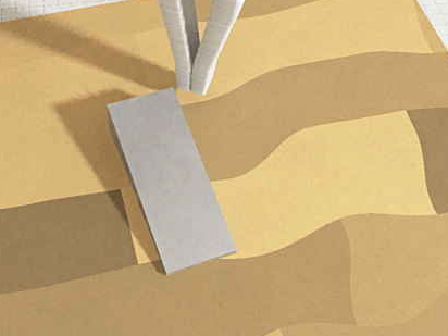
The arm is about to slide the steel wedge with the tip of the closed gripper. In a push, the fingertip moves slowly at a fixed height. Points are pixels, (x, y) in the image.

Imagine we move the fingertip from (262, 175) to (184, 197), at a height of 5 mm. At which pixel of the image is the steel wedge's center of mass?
(161, 161)

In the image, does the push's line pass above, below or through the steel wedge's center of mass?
Below it

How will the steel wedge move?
It slides, and turns clockwise by about 25° (seen from above).
